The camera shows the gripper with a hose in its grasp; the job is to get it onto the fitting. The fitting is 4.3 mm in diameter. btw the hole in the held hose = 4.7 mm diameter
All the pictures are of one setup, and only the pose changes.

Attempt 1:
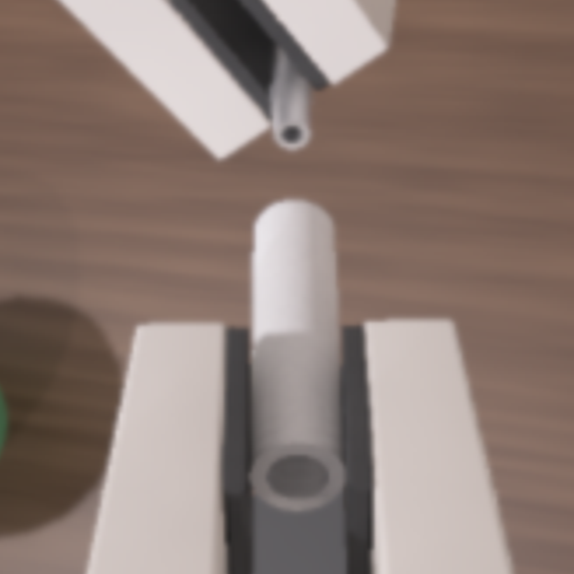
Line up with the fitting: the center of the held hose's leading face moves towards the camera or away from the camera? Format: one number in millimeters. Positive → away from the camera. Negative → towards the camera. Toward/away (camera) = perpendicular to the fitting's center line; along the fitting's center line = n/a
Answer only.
-1.8
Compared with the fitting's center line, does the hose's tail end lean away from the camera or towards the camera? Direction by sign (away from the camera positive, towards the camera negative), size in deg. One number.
-2.1
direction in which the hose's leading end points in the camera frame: [0.01, -0.54, 0.84]
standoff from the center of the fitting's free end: 11.9 mm

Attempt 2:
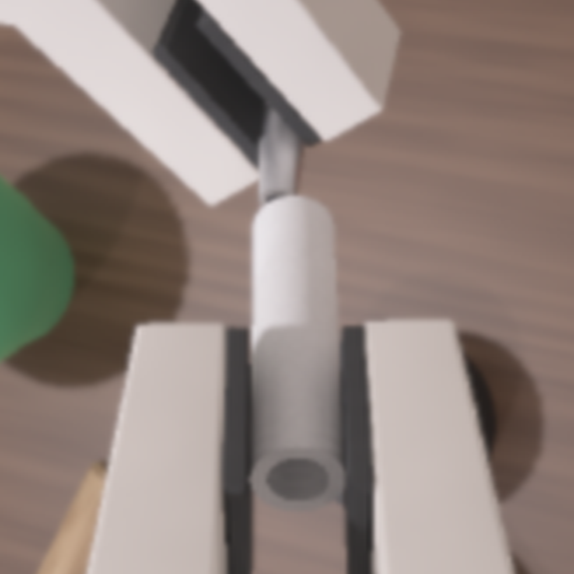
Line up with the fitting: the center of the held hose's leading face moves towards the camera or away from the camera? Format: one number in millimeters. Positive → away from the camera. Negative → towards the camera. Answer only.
0.1
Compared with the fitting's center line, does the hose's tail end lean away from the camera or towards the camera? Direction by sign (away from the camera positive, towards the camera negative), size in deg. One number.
-9.5
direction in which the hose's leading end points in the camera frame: [0.00, -0.56, 0.83]
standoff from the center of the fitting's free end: 2.8 mm

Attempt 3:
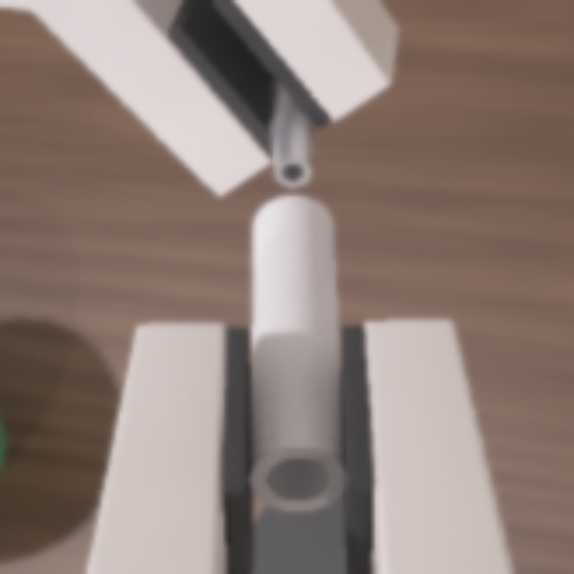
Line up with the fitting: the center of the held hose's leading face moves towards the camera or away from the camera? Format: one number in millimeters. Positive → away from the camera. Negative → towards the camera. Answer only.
0.0
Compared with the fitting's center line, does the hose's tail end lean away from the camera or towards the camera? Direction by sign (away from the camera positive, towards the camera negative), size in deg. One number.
0.0
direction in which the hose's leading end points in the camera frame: [0.00, -0.56, 0.83]
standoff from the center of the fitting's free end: 7.6 mm

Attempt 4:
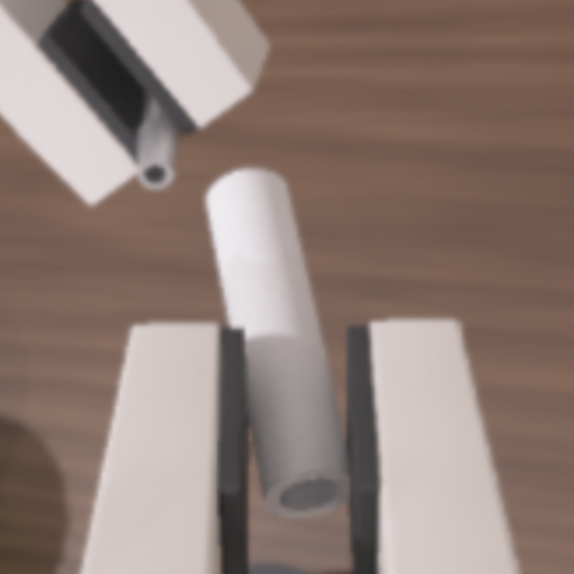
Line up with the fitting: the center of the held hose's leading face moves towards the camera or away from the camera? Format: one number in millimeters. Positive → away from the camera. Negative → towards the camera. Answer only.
6.4
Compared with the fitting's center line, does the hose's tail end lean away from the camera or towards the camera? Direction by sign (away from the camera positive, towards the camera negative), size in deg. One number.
16.7
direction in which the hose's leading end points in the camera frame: [-0.17, -0.72, 0.68]
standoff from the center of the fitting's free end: 11.7 mm

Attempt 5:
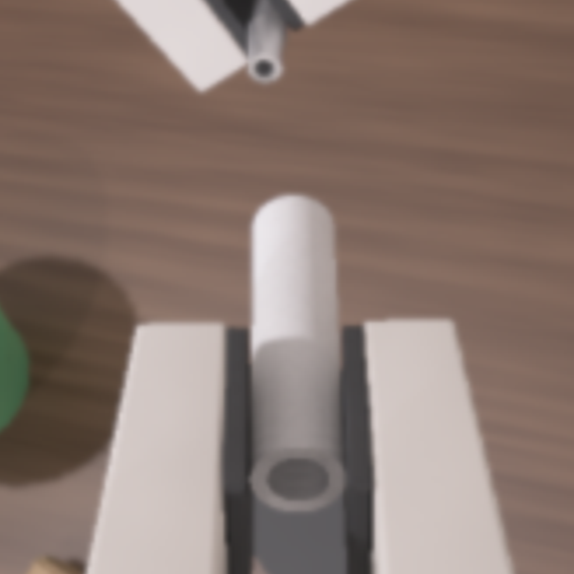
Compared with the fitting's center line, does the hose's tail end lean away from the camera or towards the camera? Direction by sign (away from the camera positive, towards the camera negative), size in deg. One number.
-0.4
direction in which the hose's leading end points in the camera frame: [0.00, -0.56, 0.83]
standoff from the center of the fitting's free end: 24.1 mm

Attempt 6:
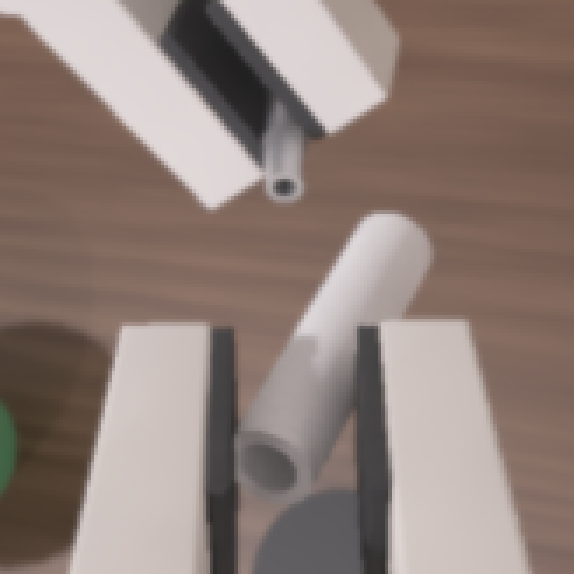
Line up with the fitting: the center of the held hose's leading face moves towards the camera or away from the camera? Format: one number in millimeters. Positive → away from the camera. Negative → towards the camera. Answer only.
-3.4
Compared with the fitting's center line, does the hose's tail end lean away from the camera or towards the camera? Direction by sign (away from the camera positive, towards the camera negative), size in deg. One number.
-3.7
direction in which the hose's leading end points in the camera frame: [0.38, -0.48, 0.79]
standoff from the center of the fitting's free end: 4.0 mm

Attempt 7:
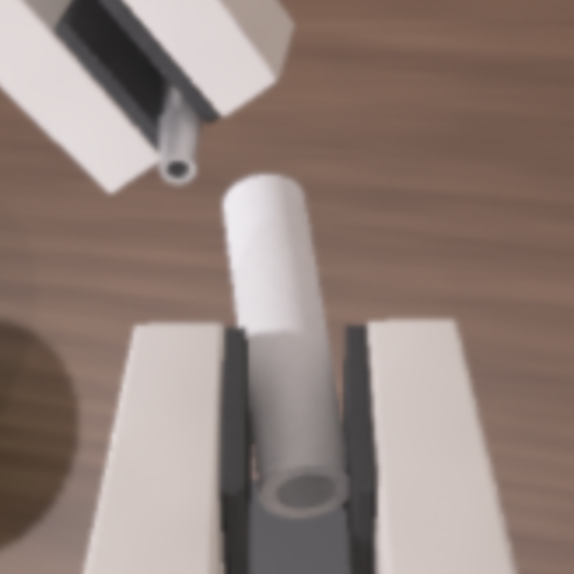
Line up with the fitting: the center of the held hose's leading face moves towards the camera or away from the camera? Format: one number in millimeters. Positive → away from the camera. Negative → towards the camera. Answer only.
2.5
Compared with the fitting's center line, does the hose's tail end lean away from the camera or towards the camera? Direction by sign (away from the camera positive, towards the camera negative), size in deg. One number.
9.0
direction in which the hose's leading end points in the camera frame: [-0.11, -0.68, 0.72]
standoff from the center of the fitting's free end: 7.1 mm

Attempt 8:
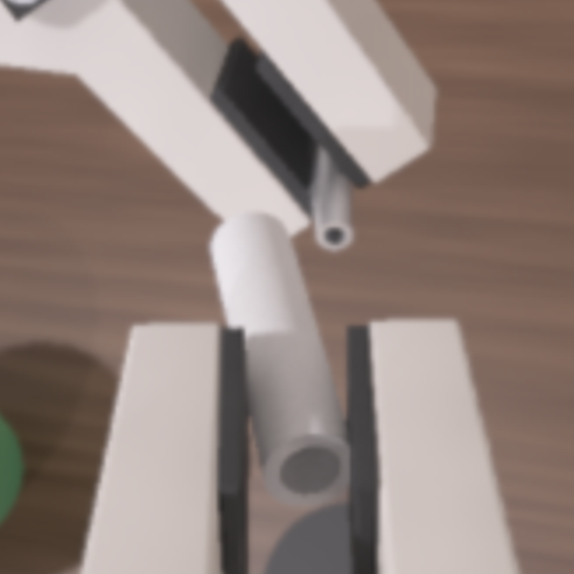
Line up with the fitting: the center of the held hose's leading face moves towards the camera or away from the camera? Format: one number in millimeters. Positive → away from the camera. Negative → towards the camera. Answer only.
4.6
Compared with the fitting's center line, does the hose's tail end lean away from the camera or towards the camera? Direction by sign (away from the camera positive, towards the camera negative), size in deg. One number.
-5.0
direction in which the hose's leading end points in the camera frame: [-0.16, -0.48, 0.86]
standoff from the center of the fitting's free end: 6.2 mm
